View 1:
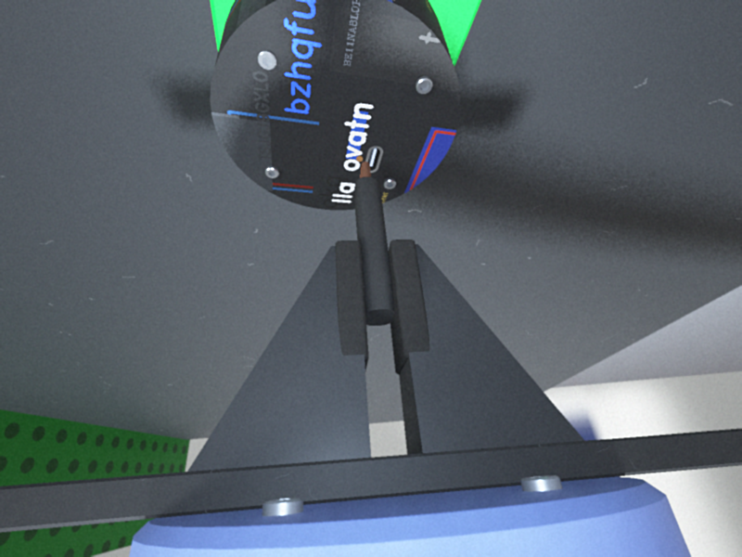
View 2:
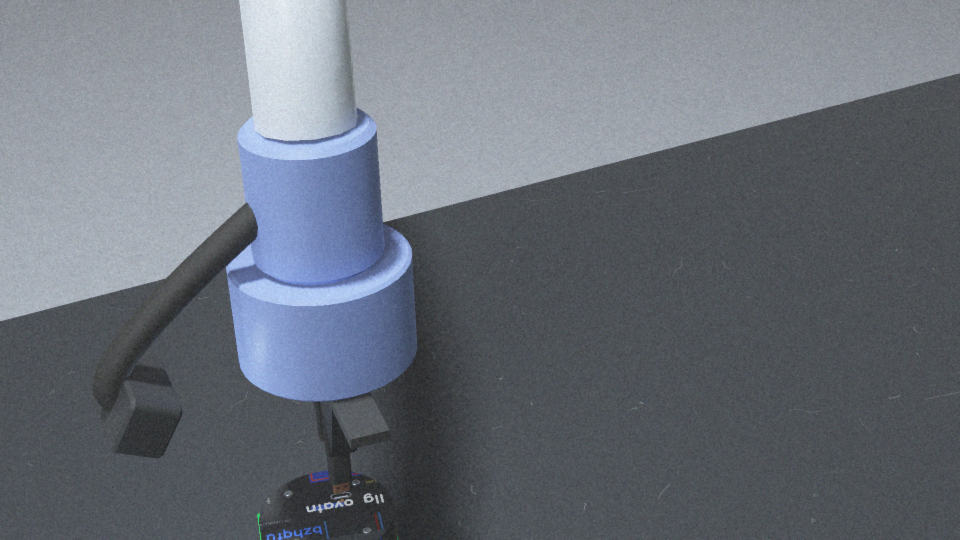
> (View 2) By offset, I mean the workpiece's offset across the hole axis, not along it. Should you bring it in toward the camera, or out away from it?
Out away from it
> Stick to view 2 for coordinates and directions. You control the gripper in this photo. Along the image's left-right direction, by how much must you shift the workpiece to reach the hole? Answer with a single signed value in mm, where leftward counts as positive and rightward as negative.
+0.6 mm
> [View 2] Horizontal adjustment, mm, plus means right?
-0.6 mm
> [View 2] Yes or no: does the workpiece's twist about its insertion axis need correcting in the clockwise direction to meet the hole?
Yes
